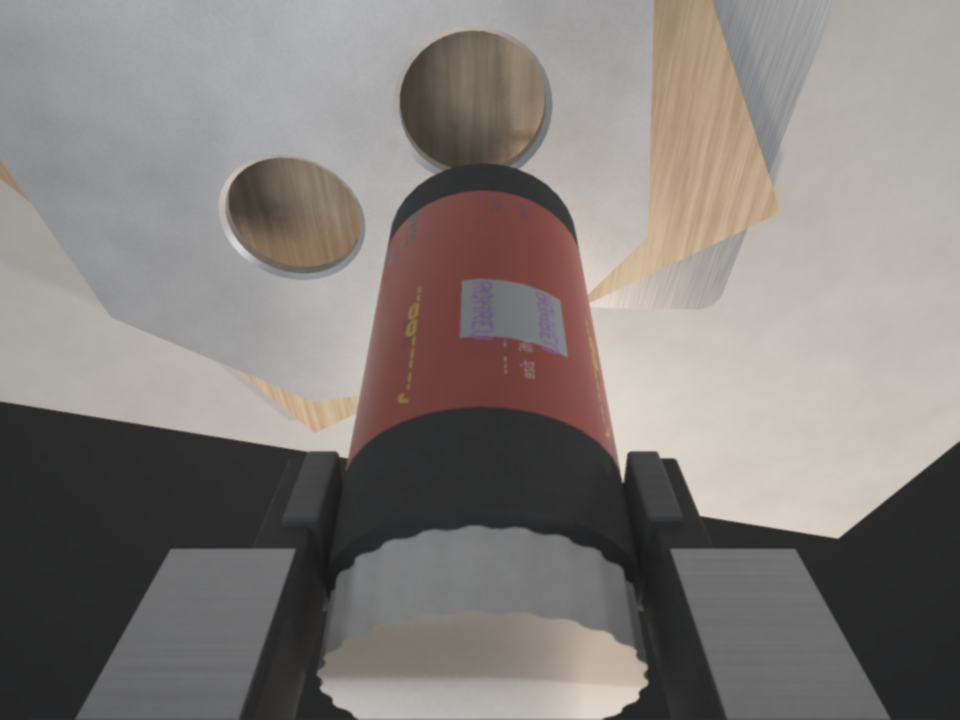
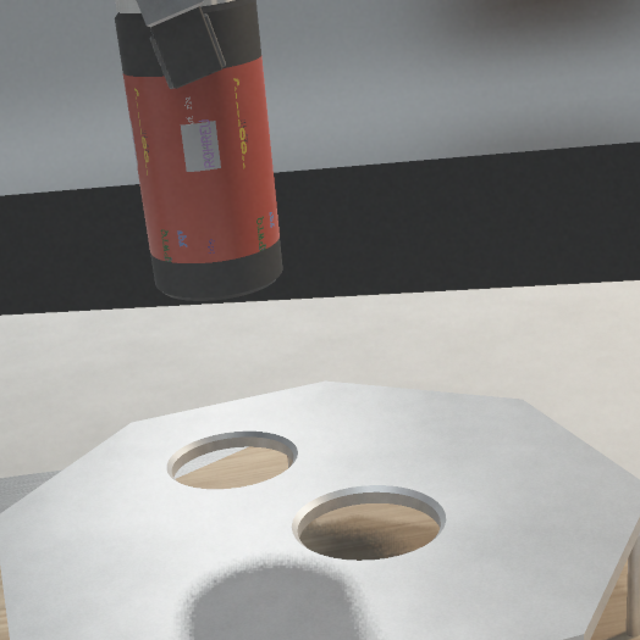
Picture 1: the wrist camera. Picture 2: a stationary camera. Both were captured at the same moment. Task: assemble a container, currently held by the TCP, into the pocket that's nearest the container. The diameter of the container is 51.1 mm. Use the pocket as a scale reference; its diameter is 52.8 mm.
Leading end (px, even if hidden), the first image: (483, 246)
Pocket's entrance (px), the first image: (473, 111)
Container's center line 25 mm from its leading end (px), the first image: (483, 302)
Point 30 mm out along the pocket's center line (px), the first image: (476, 149)
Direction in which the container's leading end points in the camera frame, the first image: [0.00, -0.69, 0.72]
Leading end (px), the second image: (219, 280)
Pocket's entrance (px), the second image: (232, 458)
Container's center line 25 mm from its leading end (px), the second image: (211, 219)
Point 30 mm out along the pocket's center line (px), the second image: (223, 394)
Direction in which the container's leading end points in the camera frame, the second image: [0.12, 0.89, 0.45]
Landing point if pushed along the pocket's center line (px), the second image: (242, 457)
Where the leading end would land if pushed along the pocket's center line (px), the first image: (473, 124)
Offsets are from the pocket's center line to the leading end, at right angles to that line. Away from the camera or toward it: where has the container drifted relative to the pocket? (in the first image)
Away from it
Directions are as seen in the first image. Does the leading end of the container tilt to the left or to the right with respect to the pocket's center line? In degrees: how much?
2.6° right
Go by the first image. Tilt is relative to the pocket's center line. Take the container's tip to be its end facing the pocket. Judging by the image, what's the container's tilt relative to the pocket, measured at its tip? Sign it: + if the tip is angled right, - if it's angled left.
2.6°
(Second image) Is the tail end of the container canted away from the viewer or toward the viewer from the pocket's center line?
Toward
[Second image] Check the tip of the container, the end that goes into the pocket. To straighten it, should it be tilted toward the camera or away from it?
Toward the camera
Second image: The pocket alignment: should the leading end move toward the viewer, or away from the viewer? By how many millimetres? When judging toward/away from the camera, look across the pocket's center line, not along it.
0.2 mm toward
